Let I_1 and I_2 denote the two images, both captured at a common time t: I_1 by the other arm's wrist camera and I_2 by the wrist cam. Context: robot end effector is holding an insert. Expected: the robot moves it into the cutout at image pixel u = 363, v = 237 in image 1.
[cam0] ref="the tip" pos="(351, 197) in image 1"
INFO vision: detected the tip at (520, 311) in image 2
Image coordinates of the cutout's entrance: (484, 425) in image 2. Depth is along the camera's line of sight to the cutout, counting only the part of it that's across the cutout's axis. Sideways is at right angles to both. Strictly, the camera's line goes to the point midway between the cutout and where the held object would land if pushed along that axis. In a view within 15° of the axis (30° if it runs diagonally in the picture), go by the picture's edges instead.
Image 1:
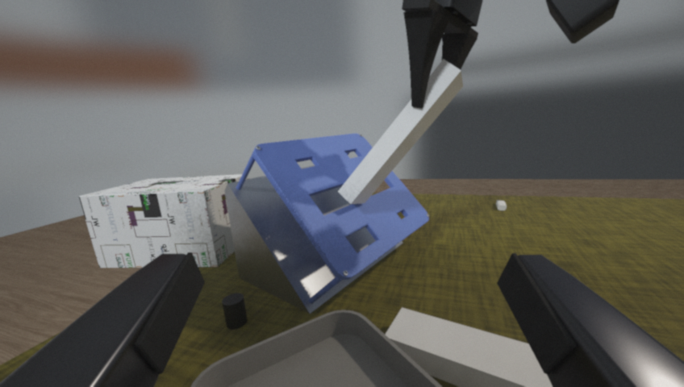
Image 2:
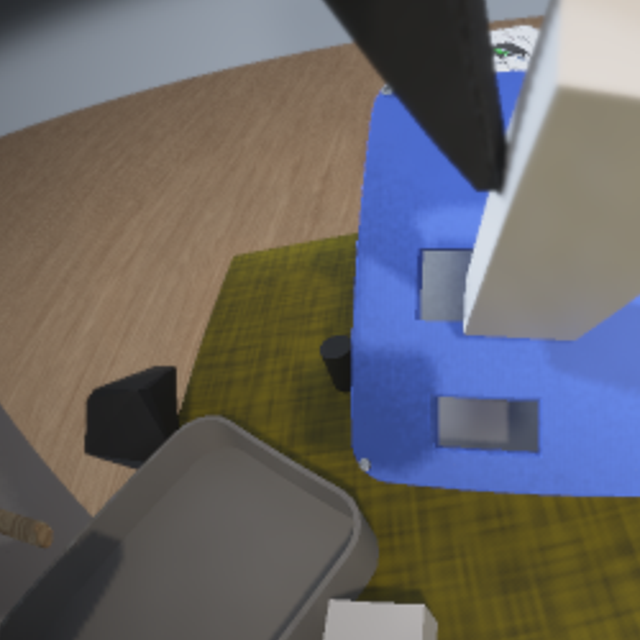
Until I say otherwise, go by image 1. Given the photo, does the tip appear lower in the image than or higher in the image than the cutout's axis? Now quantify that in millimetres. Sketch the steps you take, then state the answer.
Tip at (351, 197), cutout at (363, 237)
Gap along the axis ≈ 7.1 mm
Pushed straight in, it lands at (347, 202)
Its miss has a component of 36.0 px up in the image
Scale that way ≈ 1.1 px/mm
Offset = 36.0 / 1.1 = 32.7 mm
Answer: Higher, 32.7 mm

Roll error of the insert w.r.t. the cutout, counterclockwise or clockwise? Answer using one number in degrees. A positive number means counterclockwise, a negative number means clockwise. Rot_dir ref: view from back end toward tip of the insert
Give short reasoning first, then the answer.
Across its tip, its midline runs from (345, 191) to (358, 203)
Matched to the cutout, that would run from (345, 191) to (358, 203)
So it's rolled about 0°
Answer: 0

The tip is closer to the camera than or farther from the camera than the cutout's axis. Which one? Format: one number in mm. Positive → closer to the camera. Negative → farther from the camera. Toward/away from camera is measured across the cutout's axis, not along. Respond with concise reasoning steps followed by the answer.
Image 1: tip at (351, 197), cutout at (363, 237)
Image 2: tip at (520, 311), cutout at (484, 425)
Let g be the gap along the axis, d the offset away from image 1's camera, and s the offset downward in image 1
s ≈ -32.9 mm
In image 1 it looks 16.6 mm out along the axis: 0.76 g + 0.65 d + 0.06 s = 16.6
In image 2 it looks -24.9 mm out along the axis: 0.28 g - 0.93 d + 0.25 s = -24.9
Solving: g = 7.2 mm, d = 20.1 mm
Answer: -20.1

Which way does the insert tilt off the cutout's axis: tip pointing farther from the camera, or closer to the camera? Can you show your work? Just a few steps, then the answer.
If it were straight, the insert would be seen about 53° from end-on
It's seen about 74° from end-on
Its back end leans 74 - 53 = 21° farther from the camera, so its tip points closer to the camera
Answer: Closer

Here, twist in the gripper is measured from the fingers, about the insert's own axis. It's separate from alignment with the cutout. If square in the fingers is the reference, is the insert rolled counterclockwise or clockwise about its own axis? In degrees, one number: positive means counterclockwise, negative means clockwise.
2
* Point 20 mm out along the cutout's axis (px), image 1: (376, 225)
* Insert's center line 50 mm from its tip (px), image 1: (386, 155)
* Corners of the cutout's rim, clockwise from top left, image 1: (345, 236), (368, 223), (379, 238), (357, 252)
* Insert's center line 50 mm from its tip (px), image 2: (553, 265)
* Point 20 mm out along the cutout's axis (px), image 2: (467, 433)
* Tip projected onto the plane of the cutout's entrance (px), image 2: (524, 312)
